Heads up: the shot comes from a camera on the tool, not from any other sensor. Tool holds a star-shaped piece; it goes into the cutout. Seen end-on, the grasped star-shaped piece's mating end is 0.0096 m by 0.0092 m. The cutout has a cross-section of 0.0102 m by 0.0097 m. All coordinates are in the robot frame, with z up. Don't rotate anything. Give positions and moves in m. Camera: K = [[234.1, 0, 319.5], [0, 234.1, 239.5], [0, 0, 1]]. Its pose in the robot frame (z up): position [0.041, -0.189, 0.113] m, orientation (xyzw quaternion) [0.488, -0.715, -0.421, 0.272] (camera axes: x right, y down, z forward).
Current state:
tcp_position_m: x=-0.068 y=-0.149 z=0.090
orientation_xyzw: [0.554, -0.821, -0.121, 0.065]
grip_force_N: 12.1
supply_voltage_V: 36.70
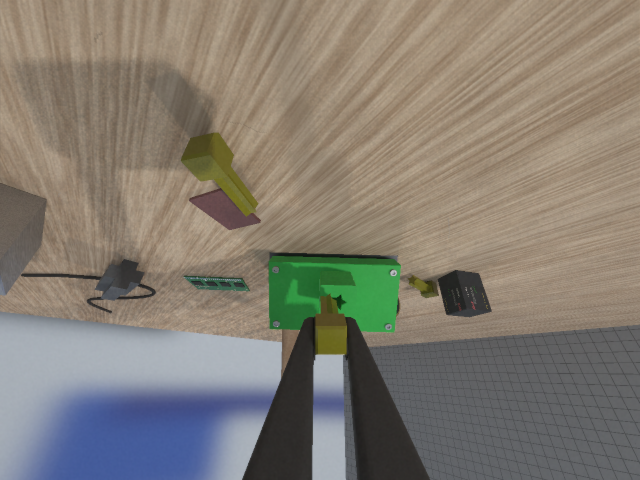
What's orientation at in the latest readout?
[0.554, -0.821, -0.121, 0.065]
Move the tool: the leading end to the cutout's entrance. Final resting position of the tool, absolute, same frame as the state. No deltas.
x=-0.077 y=-0.152 z=0.089
